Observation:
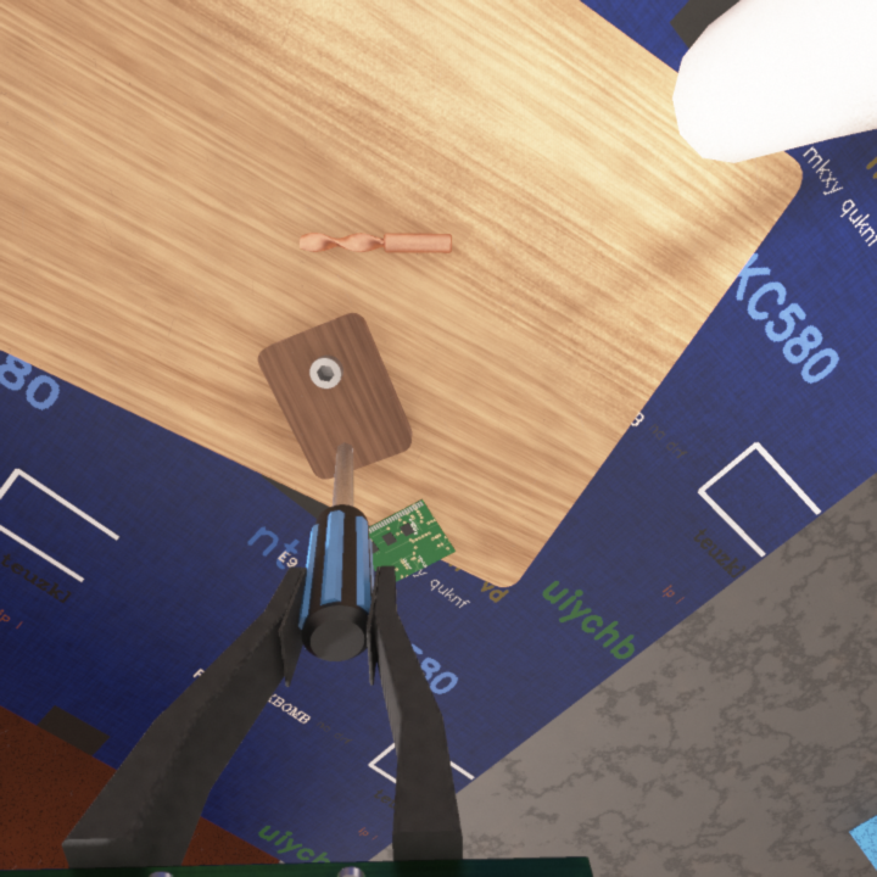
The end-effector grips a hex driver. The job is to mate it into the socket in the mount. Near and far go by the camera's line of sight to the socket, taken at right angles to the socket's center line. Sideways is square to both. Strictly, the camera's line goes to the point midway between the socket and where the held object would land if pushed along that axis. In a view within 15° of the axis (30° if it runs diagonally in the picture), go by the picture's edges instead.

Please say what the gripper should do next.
Swing the hex driver's rear end 8° left, pivoting on its tip. Turn it 20° counterclockwise, as seen from its rear end. Move the hex driver 30.4 mm left and 30.4 mm closer to the camera. Then slide it straight in.
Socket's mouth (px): (325, 373)
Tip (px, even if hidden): (345, 449)
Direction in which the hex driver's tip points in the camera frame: [-0.15, -0.38, 0.91]
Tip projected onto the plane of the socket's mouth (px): (347, 442)
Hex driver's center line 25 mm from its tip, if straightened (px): (338, 466)
